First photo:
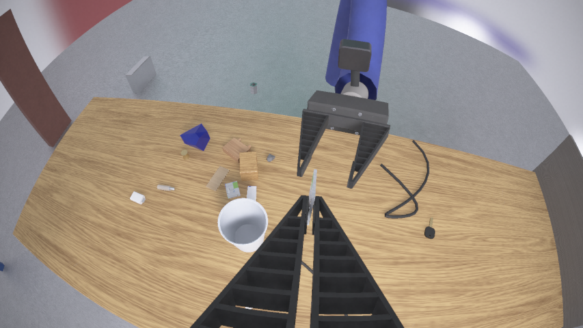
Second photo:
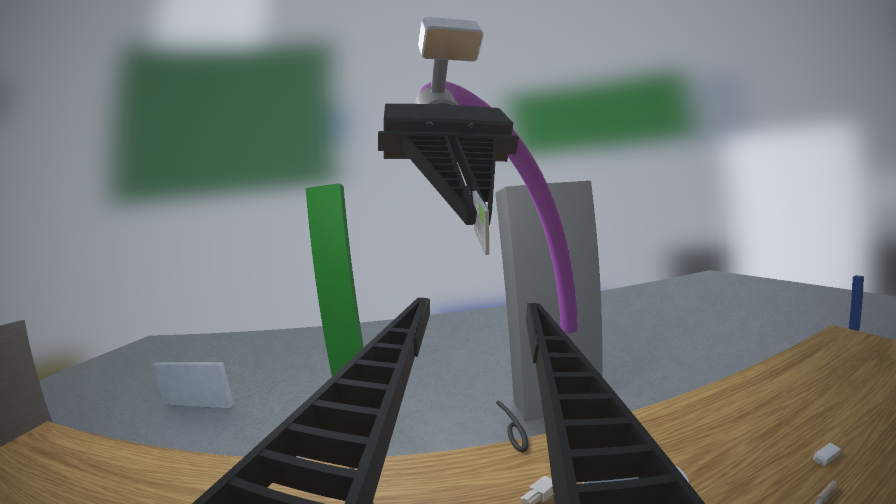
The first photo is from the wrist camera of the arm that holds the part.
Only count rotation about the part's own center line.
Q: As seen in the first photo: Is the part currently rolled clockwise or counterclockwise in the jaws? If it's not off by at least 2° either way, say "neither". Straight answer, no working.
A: clockwise
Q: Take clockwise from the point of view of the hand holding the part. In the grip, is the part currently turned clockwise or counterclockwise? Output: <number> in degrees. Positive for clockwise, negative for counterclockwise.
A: 6.9
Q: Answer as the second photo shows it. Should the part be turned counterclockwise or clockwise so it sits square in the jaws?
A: clockwise
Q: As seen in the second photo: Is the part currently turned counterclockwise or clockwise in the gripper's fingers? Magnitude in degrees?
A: counterclockwise, 6.9°
